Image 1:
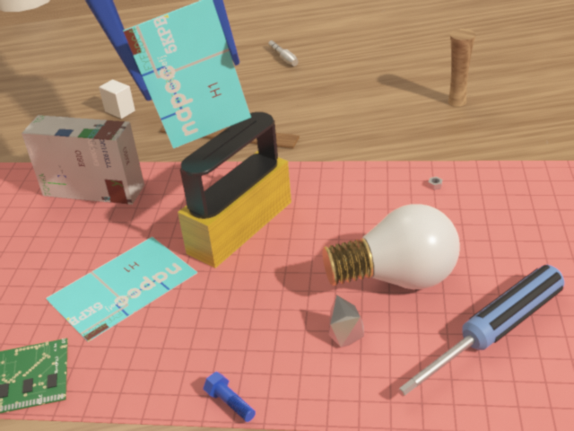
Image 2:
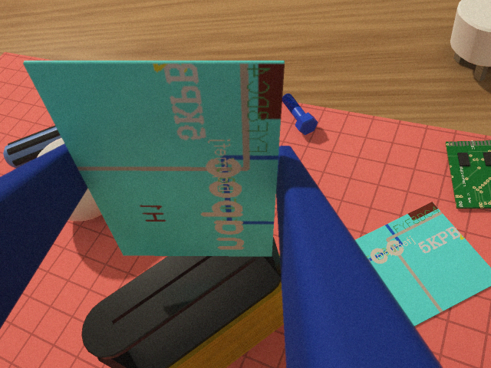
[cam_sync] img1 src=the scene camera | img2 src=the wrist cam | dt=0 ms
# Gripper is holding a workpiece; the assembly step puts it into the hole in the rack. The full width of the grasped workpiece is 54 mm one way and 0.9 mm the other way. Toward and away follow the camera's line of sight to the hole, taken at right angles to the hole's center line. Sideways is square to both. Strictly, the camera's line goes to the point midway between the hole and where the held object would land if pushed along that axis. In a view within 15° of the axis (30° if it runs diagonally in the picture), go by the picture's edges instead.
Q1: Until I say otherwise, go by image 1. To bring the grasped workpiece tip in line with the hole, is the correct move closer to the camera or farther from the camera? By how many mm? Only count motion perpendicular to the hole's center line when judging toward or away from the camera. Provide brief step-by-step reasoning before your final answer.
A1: Image 1: tip at (212, 132), hole at (230, 139)
Image 2: tip at (197, 255), hole at (174, 279)
Let g be the gap along the axis, d the offset away from image 1's camera, and s the offset to the right in image 1
s ≈ -11.0 mm
In image 1 it looks 6.0 mm out along the axis: 0.84 g + 0.54 d + 0.01 s = 6.0
In image 2 it looks 1.7 mm out along the axis: 0.52 g - 0.55 d + 0.66 s = 1.7
Solving: g = 11.0 mm, d = -5.9 mm
Answer: Farther, 5.9 mm
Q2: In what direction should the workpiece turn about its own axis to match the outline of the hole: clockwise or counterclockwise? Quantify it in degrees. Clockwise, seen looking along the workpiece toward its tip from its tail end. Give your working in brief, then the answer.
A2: Across its tip, its midline runs from (175, 147) to (248, 118)
Matched to the hole, that would run from (186, 156) to (236, 109)
So it's rolled about 34° clockwise
Answer: Counterclockwise, 34°
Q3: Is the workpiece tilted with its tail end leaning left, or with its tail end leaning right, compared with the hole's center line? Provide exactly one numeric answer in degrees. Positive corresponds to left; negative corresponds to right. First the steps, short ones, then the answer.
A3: Tip at (212, 132)
50 mm back along its center line: (187, 67)
If it were straight, that would be at (201, 62)
The difference has a component of 14.4 px left
At about 1.66 px/mm, that's 14.4 / 1.66 = 8.7 mm
Its tail end leans asin(8.7 / 50) = 10° that way, so its tip points right
Answer: 10
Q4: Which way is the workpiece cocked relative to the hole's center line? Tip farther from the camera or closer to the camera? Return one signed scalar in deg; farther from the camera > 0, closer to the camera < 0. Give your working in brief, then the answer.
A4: If it were straight, the workpiece would be seen about 58° from end-on
It's seen about 57° from end-on
Its tail end leans 58 - 57 = 1° closer to the camera, so its tip points farther from the camera
Answer: 1
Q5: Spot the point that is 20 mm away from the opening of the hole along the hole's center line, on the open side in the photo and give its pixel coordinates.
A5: (226, 113)
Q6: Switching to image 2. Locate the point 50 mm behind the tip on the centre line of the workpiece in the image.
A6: (178, 169)
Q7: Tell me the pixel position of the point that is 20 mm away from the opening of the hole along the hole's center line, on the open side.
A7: (156, 256)
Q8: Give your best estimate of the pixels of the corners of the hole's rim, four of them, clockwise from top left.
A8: (113, 319), (230, 239), (232, 242), (115, 322)
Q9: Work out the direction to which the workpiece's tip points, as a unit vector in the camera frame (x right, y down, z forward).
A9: [0.01, 0.59, 0.81]
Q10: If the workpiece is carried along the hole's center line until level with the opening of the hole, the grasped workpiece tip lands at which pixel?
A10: (205, 268)
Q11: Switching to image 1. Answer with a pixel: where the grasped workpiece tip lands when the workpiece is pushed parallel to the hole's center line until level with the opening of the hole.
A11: (214, 146)
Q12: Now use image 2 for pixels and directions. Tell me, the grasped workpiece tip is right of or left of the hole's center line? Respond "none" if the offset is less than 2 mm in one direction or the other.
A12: Right
